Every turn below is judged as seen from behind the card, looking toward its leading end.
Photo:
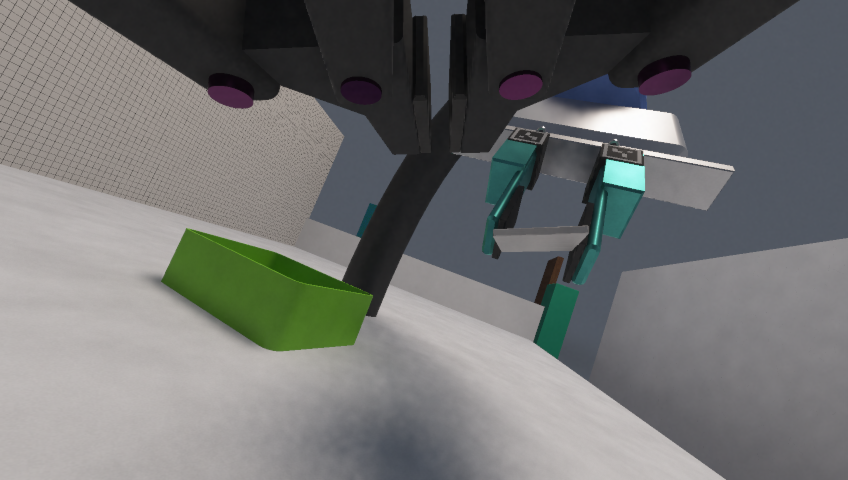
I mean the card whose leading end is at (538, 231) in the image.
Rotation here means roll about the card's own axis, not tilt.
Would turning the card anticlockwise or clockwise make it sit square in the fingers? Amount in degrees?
Anticlockwise, 20 degrees
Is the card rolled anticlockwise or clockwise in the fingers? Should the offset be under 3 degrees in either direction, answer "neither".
Clockwise
